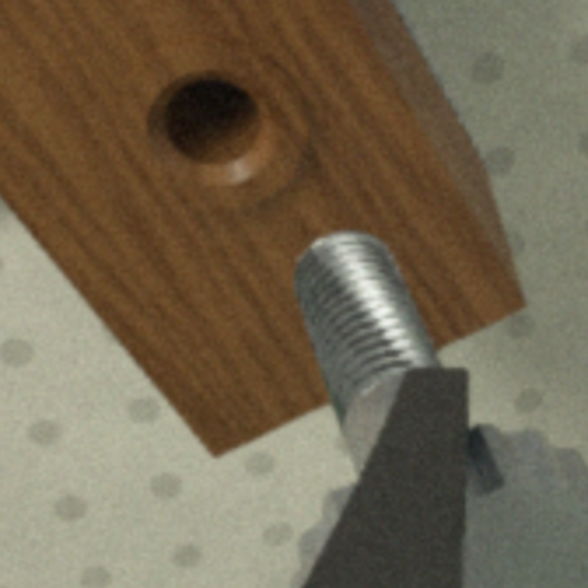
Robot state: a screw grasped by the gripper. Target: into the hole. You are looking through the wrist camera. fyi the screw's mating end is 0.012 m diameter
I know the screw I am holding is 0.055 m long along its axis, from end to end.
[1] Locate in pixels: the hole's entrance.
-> x=212, y=129
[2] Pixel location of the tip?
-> x=343, y=273
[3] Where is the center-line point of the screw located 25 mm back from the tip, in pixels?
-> x=394, y=404
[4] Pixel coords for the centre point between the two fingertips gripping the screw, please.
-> x=445, y=507
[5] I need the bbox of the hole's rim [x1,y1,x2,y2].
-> [163, 85, 261, 172]
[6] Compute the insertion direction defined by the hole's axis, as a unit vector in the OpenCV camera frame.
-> [-0.18, -0.53, 0.83]
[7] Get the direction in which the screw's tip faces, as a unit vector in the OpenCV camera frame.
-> [-0.32, -0.53, 0.78]
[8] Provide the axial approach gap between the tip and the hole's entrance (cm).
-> 3.2
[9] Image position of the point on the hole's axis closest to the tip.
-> x=207, y=256
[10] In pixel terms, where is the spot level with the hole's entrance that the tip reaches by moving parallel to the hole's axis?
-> x=330, y=147
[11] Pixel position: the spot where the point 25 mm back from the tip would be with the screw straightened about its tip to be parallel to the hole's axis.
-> x=357, y=405
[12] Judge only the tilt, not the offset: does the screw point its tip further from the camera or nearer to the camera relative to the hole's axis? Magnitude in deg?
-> 1° nearer
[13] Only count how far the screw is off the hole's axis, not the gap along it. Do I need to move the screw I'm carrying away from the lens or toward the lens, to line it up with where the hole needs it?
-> I need to move it toward the lens.
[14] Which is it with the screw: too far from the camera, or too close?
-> Too far from the camera, 3 mm.
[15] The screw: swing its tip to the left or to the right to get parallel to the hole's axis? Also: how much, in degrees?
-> 9° right
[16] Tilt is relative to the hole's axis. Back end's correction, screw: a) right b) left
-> b
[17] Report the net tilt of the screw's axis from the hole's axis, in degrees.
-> 9
